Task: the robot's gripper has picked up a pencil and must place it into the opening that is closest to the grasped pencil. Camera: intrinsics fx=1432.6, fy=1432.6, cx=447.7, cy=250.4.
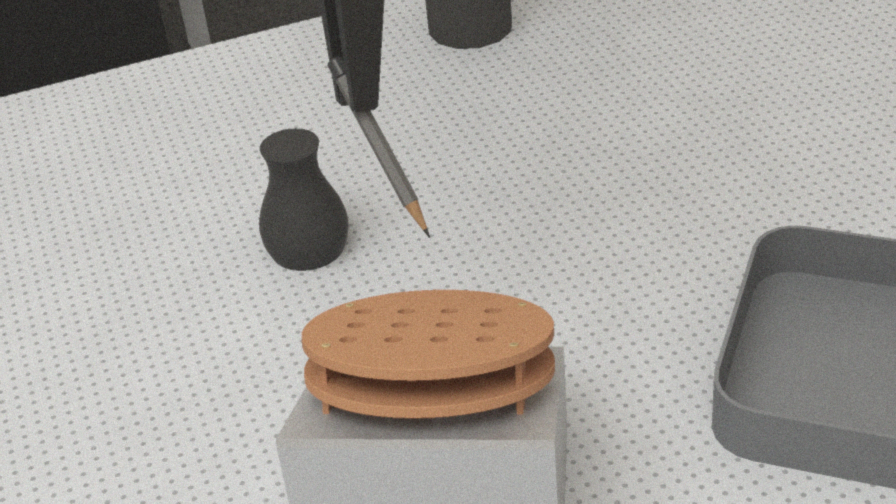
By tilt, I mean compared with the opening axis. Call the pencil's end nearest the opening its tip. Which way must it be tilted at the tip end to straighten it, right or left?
left
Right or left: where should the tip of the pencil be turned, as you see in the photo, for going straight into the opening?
left
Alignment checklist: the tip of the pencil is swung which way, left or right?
right
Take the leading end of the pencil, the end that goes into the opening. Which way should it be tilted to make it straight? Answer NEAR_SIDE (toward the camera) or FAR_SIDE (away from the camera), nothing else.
FAR_SIDE
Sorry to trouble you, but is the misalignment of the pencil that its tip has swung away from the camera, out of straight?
No
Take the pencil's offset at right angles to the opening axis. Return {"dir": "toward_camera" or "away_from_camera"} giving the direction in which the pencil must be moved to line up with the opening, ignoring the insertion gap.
{"dir": "toward_camera"}
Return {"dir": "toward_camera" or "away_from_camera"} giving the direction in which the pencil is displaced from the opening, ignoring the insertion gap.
{"dir": "away_from_camera"}
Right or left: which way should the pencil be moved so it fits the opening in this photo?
right
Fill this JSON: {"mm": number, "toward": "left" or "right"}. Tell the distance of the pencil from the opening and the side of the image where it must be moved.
{"mm": 2.3, "toward": "right"}
